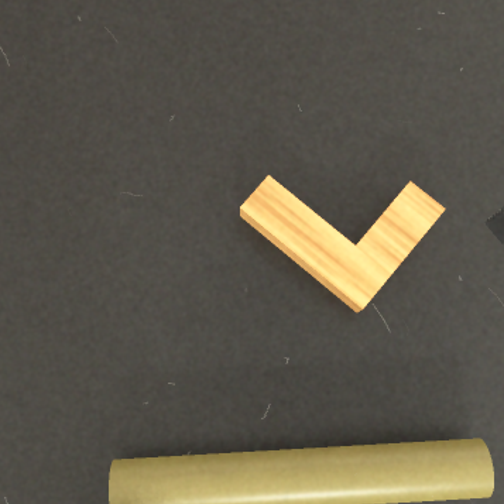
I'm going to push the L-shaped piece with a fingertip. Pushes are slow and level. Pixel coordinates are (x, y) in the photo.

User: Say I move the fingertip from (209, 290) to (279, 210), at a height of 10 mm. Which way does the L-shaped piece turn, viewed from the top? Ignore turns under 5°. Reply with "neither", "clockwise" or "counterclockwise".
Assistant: clockwise
